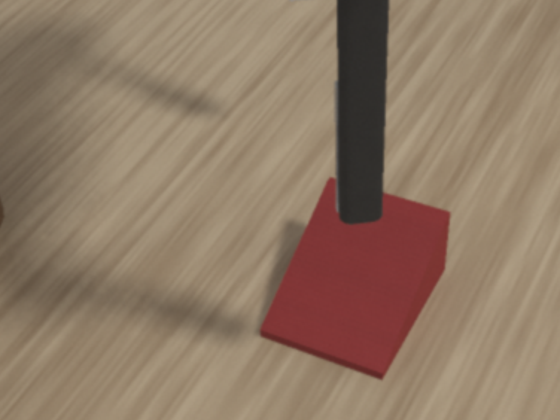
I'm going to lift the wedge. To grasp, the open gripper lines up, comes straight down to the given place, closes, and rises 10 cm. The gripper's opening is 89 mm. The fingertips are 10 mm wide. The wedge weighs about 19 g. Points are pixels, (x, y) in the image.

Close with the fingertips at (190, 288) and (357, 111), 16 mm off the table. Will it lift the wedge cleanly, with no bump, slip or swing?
No.
